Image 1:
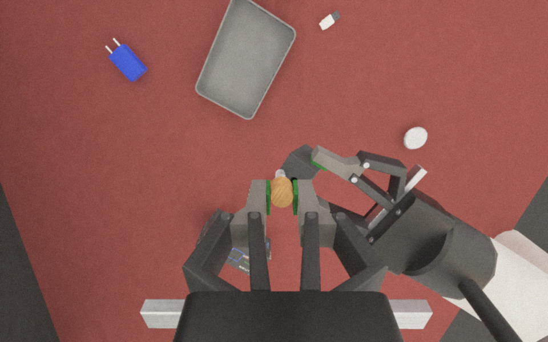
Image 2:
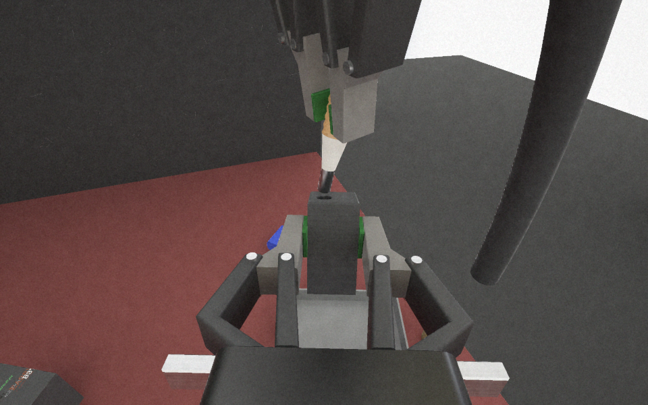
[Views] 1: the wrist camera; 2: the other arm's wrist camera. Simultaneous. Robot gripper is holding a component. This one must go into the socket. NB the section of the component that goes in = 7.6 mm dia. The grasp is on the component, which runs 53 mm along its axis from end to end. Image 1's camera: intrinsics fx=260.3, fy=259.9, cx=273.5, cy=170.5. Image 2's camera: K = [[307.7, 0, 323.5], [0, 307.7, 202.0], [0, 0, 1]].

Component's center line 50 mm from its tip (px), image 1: (281, 195)
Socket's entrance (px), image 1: (293, 182)
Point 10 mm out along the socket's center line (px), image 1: (290, 185)
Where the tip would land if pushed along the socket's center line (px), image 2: (323, 192)
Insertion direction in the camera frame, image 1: [0.35, -0.23, 0.91]
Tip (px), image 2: (323, 190)
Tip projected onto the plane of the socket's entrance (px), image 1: (280, 173)
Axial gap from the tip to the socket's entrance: 1.4 mm
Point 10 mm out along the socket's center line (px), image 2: (324, 179)
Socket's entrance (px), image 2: (324, 197)
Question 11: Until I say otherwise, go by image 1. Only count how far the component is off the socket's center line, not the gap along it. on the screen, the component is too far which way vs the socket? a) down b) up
b
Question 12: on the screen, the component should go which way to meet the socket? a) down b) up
a
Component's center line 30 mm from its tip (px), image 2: (334, 140)
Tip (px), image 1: (280, 173)
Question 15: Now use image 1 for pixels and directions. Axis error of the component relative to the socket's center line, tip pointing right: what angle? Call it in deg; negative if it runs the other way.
-20
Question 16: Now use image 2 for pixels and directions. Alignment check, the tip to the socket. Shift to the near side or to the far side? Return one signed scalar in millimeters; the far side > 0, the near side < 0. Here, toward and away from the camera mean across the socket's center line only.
-12.6
